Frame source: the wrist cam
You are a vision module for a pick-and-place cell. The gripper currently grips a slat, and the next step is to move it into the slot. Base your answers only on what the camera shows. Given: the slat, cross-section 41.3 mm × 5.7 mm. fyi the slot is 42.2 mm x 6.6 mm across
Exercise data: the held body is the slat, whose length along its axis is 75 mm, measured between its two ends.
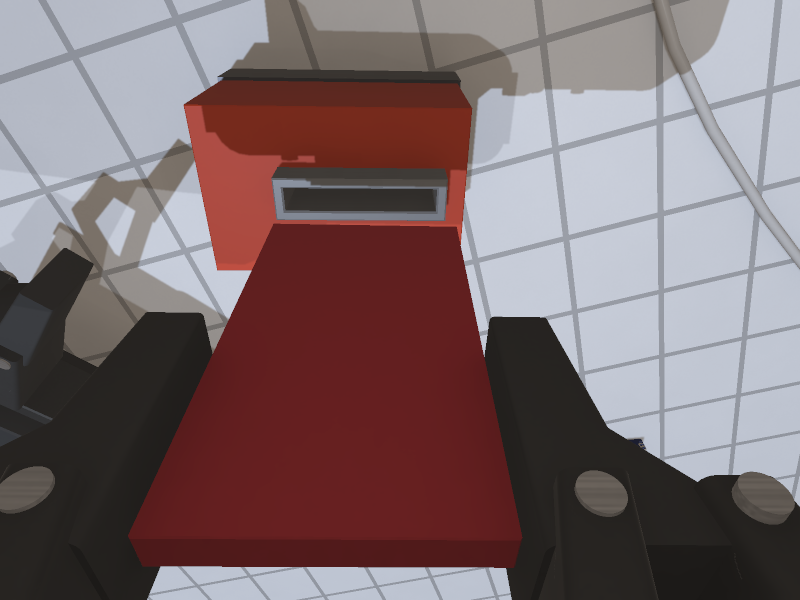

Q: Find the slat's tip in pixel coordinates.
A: (365, 236)
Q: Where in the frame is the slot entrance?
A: (360, 200)
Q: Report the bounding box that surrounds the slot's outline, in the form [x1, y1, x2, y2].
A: [282, 188, 437, 212]
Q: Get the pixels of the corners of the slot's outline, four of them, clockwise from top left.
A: (282, 188), (437, 189), (436, 212), (285, 211)
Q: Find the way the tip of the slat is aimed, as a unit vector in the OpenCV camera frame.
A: [-0.01, -0.56, 0.83]
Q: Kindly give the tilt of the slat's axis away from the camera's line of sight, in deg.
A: 27
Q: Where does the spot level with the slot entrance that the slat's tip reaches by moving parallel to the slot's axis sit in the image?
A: (369, 192)
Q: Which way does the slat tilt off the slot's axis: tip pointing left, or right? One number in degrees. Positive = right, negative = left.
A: 1
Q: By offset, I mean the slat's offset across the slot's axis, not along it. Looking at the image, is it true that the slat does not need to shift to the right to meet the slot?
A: Yes
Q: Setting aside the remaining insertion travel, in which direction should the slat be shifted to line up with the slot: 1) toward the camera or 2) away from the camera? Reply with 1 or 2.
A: 2
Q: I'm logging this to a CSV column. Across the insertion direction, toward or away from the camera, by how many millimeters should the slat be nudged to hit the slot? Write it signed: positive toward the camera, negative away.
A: -3
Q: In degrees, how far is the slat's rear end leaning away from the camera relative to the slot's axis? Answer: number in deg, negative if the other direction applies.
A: 1
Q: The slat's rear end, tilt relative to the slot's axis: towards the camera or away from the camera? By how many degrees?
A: 1 degree away
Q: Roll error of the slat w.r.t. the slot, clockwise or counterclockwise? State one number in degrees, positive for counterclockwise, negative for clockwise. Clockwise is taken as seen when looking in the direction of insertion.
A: 0
